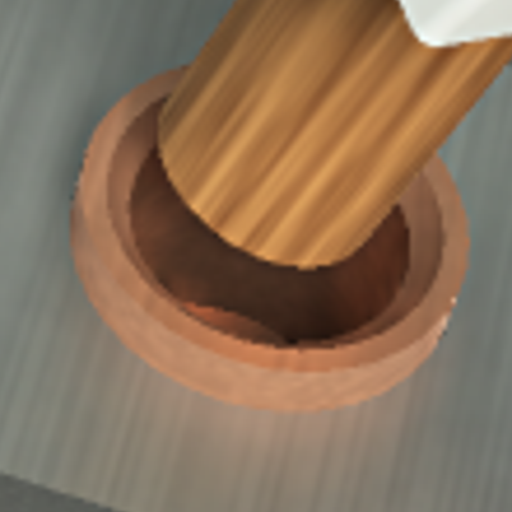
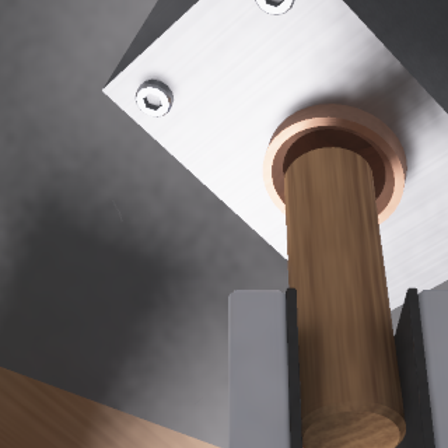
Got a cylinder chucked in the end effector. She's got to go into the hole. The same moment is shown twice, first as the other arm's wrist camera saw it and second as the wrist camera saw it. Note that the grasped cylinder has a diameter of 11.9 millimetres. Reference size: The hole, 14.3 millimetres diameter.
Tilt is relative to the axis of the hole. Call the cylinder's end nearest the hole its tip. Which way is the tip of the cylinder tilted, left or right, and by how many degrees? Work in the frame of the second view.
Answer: Left, 14 degrees

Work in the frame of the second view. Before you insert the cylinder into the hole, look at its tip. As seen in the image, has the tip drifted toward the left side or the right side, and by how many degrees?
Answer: The left side, 14 degrees

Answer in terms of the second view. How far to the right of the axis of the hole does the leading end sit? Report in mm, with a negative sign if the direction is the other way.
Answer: -0.6

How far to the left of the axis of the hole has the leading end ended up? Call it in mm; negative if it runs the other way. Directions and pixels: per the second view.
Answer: +0.6

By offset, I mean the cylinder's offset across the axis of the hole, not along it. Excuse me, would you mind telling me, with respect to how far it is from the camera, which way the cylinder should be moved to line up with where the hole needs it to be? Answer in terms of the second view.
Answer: Farther from the camera

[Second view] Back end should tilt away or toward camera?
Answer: toward

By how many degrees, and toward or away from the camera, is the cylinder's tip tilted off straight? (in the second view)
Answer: 4 degrees, toward the camera.

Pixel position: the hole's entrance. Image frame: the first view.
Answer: (275, 208)

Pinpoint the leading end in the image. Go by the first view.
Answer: (261, 175)

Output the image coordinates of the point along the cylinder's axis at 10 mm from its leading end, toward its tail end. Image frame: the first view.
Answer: (353, 52)

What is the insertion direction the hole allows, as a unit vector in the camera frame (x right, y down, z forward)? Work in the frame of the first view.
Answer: [-0.12, 0.70, 0.71]

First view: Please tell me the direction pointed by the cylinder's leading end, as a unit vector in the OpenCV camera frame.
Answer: [-0.36, 0.66, 0.66]

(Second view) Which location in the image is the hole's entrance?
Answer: (332, 179)

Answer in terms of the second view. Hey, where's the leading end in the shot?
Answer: (327, 177)

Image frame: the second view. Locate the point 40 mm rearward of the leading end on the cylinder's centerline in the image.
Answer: (350, 428)

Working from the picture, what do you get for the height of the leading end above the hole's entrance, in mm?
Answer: 1.4 mm

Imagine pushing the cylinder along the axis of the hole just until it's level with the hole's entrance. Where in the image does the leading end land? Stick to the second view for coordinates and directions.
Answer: (329, 171)

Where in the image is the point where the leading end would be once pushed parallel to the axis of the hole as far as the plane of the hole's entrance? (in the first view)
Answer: (255, 193)

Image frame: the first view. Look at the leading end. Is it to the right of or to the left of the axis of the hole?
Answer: left

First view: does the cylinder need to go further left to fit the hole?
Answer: no

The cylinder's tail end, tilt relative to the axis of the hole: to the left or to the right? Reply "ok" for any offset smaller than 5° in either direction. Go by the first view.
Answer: right

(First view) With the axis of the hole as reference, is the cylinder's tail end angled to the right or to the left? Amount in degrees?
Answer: right, 13°
